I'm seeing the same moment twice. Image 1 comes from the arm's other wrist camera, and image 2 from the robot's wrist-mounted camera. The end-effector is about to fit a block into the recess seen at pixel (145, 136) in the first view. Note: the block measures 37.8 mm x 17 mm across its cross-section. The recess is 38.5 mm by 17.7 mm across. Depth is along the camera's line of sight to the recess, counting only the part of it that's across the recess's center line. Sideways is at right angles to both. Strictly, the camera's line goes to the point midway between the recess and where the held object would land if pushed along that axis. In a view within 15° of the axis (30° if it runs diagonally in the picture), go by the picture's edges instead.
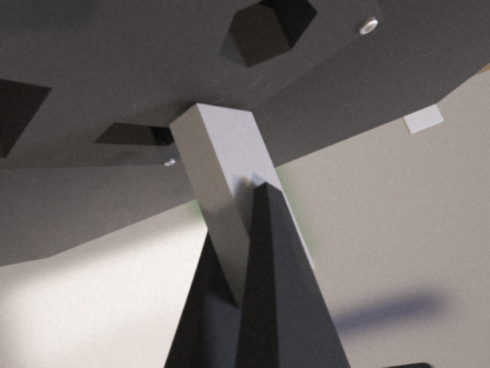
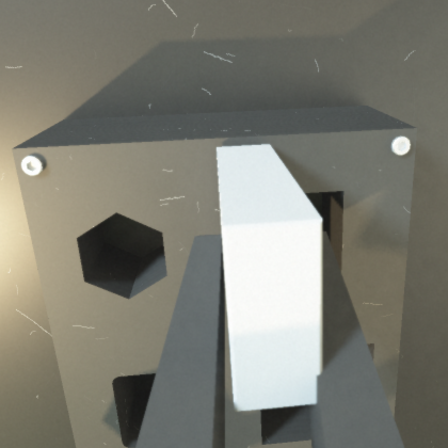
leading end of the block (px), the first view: (213, 116)
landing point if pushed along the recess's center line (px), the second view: (245, 199)
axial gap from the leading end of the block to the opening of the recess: 2.3 mm
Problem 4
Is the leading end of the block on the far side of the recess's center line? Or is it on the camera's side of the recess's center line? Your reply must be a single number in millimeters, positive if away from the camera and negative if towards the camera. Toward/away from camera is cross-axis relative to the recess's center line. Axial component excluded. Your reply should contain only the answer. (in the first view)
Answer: -3.7
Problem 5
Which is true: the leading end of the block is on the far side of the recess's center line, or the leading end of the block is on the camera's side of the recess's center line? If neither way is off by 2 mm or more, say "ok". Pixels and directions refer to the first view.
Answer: camera's side
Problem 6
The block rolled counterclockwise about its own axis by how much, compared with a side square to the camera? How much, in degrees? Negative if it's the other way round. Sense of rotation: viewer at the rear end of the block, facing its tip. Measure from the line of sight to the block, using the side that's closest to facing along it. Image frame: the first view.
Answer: +35.1
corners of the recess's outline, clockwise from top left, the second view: (292, 193), (343, 190), (341, 290), (293, 293)
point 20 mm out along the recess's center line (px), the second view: (330, 269)
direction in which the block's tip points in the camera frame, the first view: [-0.36, -0.92, 0.11]
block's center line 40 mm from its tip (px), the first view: (246, 201)
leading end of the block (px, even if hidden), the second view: (245, 201)
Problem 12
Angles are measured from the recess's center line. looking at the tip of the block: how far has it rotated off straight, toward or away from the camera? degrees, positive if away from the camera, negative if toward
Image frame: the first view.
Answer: -2.1°
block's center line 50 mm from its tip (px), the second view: (260, 261)
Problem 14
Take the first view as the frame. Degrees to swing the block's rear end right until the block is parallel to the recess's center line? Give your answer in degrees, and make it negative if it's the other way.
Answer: -1.4
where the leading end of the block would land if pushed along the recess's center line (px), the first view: (211, 112)
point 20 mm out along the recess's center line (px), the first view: (159, 178)
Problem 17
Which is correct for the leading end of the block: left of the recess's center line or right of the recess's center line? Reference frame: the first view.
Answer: right
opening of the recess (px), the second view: (317, 244)
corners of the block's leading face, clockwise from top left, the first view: (170, 123), (196, 102), (249, 111), (225, 127)
